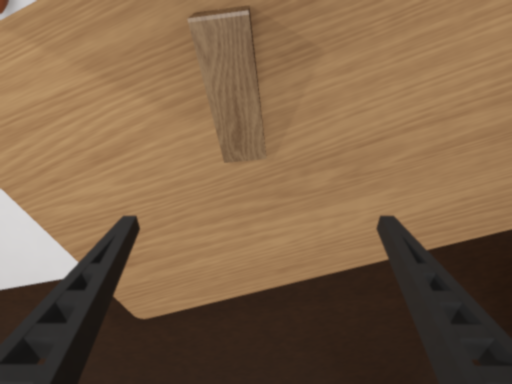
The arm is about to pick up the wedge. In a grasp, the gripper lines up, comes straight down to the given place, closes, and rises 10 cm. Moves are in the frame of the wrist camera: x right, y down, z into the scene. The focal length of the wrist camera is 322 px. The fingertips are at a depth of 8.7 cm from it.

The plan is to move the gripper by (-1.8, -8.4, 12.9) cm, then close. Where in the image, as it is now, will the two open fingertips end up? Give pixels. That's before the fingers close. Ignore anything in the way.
(182, 79) and (279, 79)

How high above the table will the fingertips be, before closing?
0.7 cm

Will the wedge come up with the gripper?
Yes
